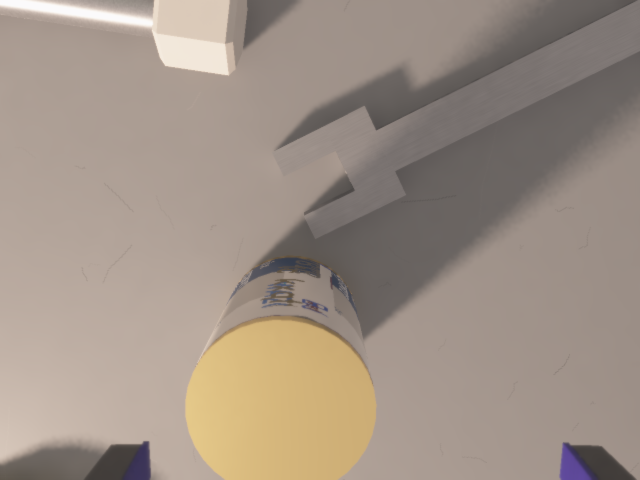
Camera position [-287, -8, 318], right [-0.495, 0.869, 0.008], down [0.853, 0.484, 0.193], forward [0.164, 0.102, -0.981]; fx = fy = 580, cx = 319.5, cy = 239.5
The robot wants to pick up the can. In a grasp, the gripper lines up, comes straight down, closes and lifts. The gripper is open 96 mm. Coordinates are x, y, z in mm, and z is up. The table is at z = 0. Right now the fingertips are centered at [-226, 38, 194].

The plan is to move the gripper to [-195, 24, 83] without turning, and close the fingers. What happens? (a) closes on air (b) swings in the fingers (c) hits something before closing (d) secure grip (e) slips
d

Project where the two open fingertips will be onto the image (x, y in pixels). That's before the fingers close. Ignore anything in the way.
[162, 353] and [386, 354]
